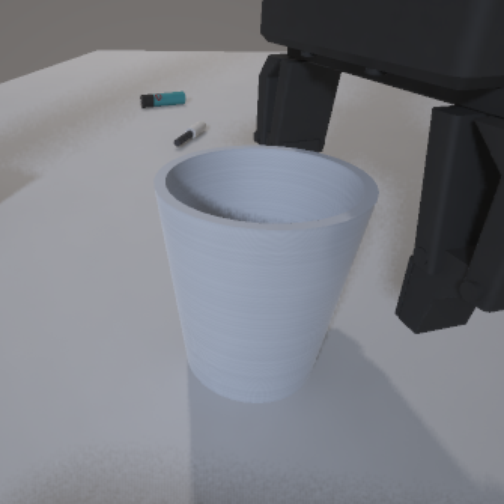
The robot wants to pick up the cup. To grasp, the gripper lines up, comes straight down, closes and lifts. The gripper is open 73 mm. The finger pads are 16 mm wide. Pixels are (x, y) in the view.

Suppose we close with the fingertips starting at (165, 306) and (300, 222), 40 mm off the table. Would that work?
Yes
